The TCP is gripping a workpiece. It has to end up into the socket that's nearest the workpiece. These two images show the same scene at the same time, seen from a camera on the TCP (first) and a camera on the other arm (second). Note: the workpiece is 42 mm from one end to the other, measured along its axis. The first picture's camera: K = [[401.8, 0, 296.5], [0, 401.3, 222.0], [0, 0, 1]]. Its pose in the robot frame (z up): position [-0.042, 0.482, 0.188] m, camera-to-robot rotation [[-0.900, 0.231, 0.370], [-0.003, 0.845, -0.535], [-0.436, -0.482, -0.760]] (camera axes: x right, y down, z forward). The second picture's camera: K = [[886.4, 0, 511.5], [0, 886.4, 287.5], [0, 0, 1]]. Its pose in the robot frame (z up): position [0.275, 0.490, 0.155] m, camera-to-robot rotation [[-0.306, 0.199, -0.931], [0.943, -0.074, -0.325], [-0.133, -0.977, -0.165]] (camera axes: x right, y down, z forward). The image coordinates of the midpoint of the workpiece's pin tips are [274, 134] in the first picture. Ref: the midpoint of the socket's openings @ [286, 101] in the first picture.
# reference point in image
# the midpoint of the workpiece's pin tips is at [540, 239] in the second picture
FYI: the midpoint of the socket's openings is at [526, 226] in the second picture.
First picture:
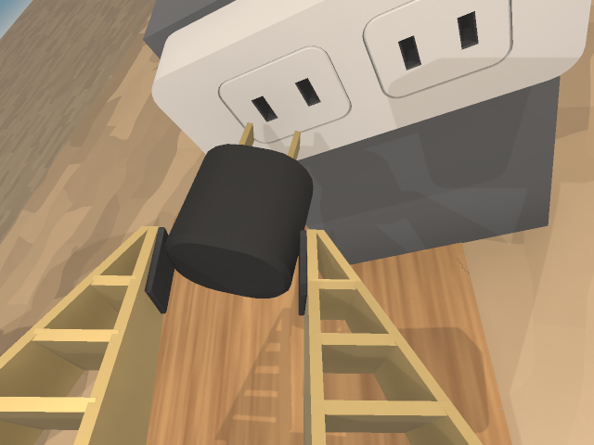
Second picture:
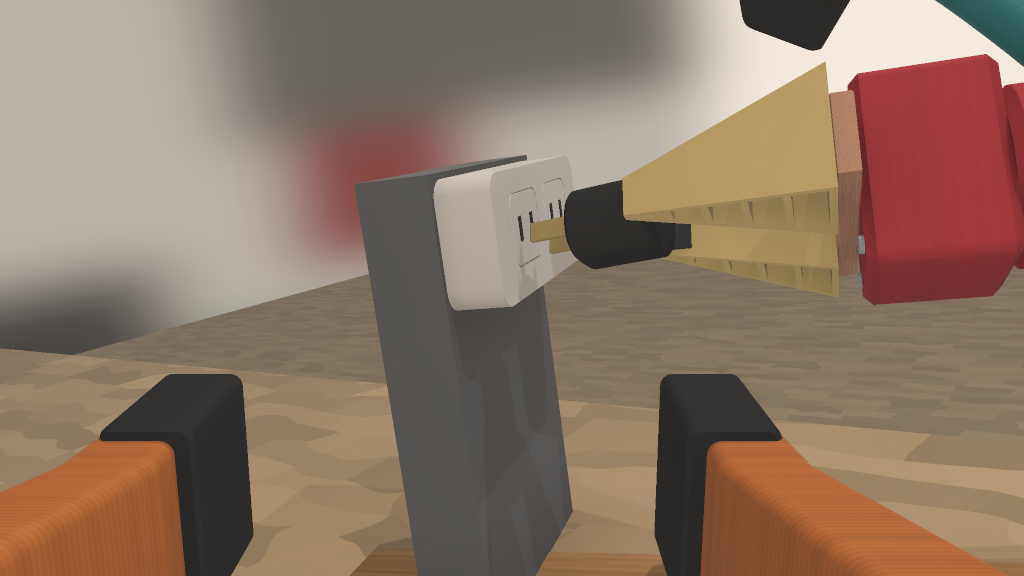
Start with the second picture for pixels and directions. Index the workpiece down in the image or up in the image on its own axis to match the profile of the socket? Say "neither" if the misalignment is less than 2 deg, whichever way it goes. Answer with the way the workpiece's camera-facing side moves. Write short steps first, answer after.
Across its tip, its midline runs from [540, 230] to [540, 248]
Matched to the socket, that would run from [538, 229] to [542, 248]
So it's rolled about 28° up in the image
Final answer: down

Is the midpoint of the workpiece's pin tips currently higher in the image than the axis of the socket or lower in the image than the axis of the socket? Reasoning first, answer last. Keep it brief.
Tip at [540, 239], socket at [526, 226]
Gap along the axis ≈ 5.9 mm
Pushed straight in, it lands at [523, 240]
Its miss has a component of 14.4 px down in the image
Scale that way ≈ 3.01 px/mm
Offset = 14.4 / 3.01 = 4.8 mm
Final answer: lower

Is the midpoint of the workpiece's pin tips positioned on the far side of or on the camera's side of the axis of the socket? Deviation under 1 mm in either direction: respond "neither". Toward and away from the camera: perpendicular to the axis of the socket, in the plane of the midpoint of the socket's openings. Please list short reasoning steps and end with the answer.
The second picture: tip at [540, 239], socket at [526, 226]
The first picture: tip at [274, 134], socket at [286, 101]
Let g be the gap along the axis, d the offset away from the second picture's camera, and s the offset downward in the second picture
s ≈ 4.8 mm
In the second picture it looks 4.1 mm out along the axis: 0.95 g + 0.3 d = 4.1
In the first picture it looks -2.9 mm across the axis (right is positive): 0.93 d + 0.37 s = -2.9
Solving: g = 5.9 mm, d = -5.0 mm
Final answer: camera's side

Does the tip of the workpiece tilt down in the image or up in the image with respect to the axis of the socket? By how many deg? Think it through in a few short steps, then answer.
Tip at [540, 239]
30 mm back along its center line: [624, 222]
If it were straight, that would be at [630, 230]
The difference has a component of 8.9 px up in the image
At about 3.19 px/mm, that's 8.9 / 3.19 = 2.8 mm
Its tail end leans asin(2.8 / 30) = 5° that way, so its tip points down in the image
Final answer: 5 deg down

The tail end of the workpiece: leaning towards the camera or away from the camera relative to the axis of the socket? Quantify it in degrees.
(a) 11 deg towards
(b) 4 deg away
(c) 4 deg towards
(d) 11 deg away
a

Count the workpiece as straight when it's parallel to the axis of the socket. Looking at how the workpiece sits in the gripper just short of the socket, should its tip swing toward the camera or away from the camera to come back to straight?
Its tip should swing 11° toward the camera.
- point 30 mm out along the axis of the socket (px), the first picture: [283, 194]
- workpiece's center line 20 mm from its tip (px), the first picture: [254, 192]
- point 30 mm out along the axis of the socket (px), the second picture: [614, 217]
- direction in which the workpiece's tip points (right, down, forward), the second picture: [-0.86, 0.15, 0.50]
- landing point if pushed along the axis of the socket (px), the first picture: [275, 119]
